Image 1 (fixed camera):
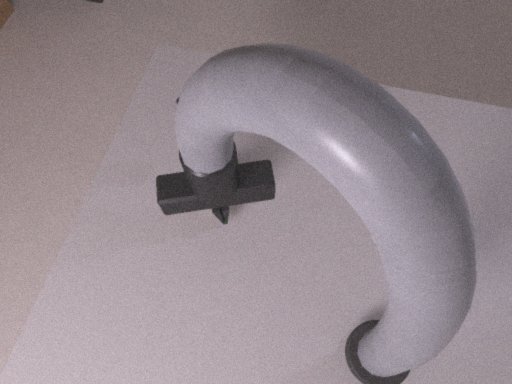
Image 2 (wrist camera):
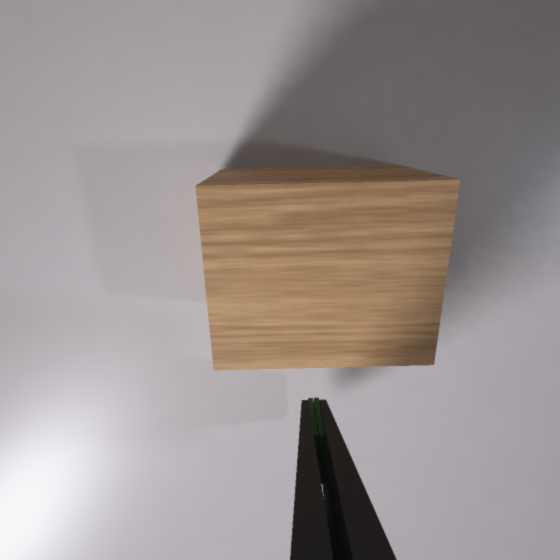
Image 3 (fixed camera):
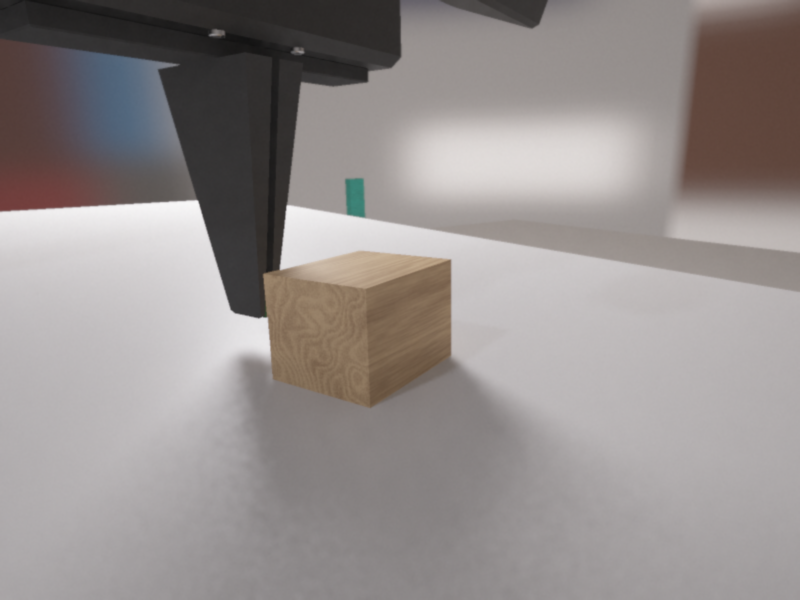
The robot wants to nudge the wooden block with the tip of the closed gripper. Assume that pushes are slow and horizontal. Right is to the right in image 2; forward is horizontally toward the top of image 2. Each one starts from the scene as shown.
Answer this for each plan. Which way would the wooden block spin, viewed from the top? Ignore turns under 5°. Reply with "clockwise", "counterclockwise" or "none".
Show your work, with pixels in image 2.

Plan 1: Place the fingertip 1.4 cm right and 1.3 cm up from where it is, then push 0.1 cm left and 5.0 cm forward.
Center of mass: (317, 257)
Path: (367, 454) to (379, 289)
Looking along the push, its line passes 1.4 cm right of the center of mass.
Pushing on the right turns it counterclockwise.
Answer: counterclockwise

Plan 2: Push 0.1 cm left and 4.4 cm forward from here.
Center of mass: (317, 257)
Path: (312, 420) to (315, 289)
Looking along the push, its line passes 0.1 cm right of the center of mass.
That leaves almost no lever to turn it.
Answer: none

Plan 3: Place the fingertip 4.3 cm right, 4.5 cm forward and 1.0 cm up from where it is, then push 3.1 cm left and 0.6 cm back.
Center of mass: (317, 257)
Path: (496, 301) to (367, 324)
Looking along the push, its line passes 1.9 cm left of the center of mass.
Pushing on the left turns it clockwise.
Answer: clockwise

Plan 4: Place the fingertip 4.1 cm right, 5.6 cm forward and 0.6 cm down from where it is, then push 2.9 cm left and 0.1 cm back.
Center of mass: (317, 257)
Path: (468, 239) to (363, 241)
The line of the push goes through the center of mass.
That leaves almost no lever to turn it.
Answer: none

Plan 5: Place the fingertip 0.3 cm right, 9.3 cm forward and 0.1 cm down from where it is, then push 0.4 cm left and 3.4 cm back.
Center of mass: (317, 257)
Path: (339, 88) to (315, 233)
The line of the push goes through the center of mass.
That leaves almost no lever to turn it.
Answer: none

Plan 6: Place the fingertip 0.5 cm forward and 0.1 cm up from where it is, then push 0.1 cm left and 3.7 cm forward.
Center of mass: (317, 257)
Path: (313, 410) to (314, 297)
The line of the push goes through the center of mass.
That leaves almost no lever to turn it.
Answer: none

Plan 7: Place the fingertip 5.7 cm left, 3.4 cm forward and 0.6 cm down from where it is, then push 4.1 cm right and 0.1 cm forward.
Center of mass: (317, 257)
Path: (119, 312) to (259, 308)
Looking along the push, its line passes 1.9 cm right of the center of mass.
Pushing on the right turns it counterclockwise.
Answer: counterclockwise

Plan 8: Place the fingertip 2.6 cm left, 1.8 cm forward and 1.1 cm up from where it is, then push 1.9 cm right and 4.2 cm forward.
Center of mass: (317, 257)
Path: (221, 395) to (293, 241)
Looking along the push, its line passes 0.8 cm left of the center of mass.
Pushing on the left turns it clockwise.
Answer: clockwise
